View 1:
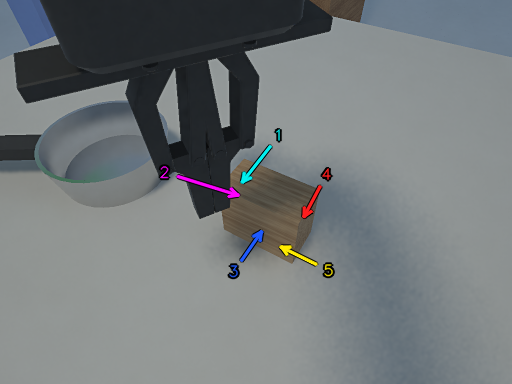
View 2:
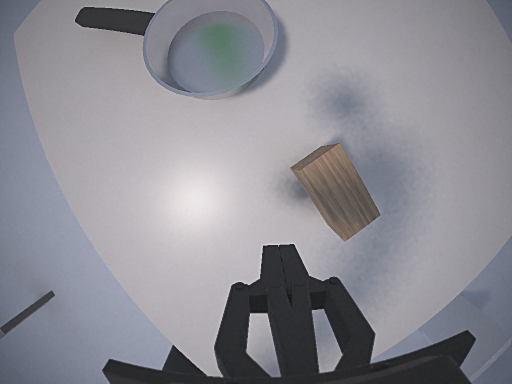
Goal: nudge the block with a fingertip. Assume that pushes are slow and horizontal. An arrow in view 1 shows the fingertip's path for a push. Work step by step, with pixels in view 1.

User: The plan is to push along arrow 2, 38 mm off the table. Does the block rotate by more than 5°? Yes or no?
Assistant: Center of mass: (268, 211)
Path: (178, 176) to (237, 195)
The line of the push goes through the center of mass.
That leaves almost no lever to turn it.
Answer: No
